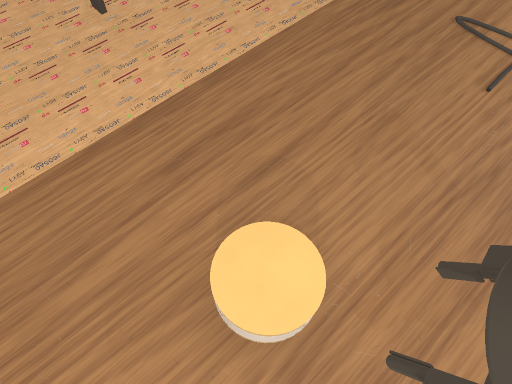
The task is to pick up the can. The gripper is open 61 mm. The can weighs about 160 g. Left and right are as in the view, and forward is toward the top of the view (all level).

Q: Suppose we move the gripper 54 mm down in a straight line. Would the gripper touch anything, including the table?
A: No
